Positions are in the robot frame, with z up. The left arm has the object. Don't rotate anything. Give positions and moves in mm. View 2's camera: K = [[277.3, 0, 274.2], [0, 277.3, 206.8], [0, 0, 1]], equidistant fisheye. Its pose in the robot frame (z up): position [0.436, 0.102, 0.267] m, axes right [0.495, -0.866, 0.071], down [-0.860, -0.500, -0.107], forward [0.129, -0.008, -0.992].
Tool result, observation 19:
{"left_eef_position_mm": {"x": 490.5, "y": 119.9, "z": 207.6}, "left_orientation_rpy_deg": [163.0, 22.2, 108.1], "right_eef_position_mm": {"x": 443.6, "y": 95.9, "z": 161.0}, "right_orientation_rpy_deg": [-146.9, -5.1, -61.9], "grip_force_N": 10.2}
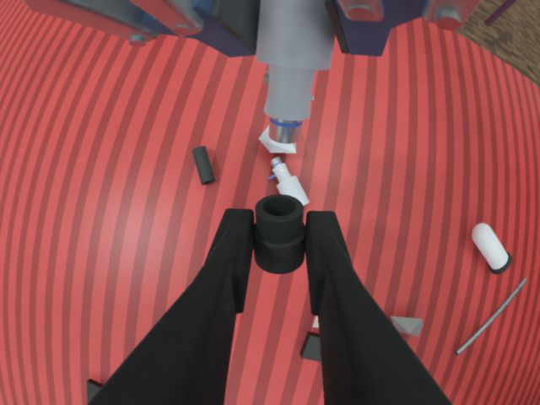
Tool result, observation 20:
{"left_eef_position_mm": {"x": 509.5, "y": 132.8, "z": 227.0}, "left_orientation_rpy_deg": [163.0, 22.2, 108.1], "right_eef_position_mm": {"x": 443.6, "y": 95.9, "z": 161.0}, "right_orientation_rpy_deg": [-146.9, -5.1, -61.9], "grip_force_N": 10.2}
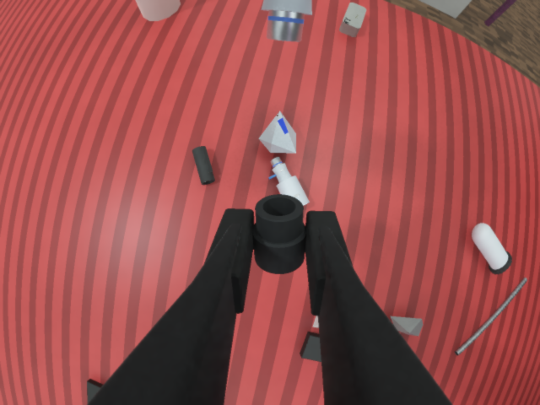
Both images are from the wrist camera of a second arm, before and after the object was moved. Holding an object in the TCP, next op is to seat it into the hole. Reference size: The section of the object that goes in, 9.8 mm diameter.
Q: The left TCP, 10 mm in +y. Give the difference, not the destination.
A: {"x": 0.0, "y": 10.0, "z": 0.0}

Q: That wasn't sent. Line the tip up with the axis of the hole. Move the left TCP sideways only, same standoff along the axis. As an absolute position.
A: {"x": 506.2, "y": 133.1, "z": 230.1}

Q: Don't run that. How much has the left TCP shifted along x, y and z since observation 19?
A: {"x": 19.0, "y": 12.9, "z": 19.4}
